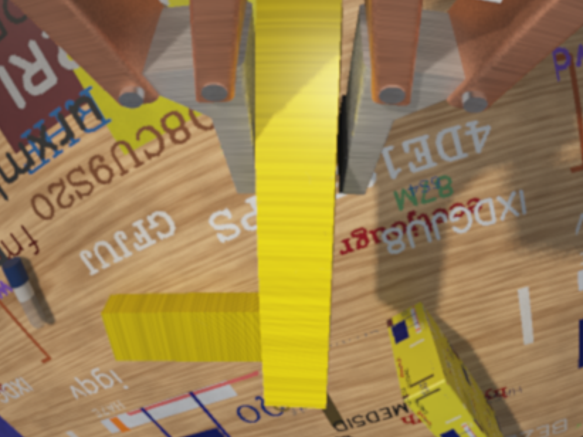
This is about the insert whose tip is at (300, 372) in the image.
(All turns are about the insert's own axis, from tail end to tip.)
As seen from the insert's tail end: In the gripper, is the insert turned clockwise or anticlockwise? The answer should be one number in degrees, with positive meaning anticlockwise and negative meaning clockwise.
-5

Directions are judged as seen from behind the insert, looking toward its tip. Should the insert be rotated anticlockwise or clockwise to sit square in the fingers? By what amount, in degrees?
anticlockwise, 5°

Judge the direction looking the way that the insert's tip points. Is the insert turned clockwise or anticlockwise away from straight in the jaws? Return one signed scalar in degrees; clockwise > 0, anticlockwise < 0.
+5

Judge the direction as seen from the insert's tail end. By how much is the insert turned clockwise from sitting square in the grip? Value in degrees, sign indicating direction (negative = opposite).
+5
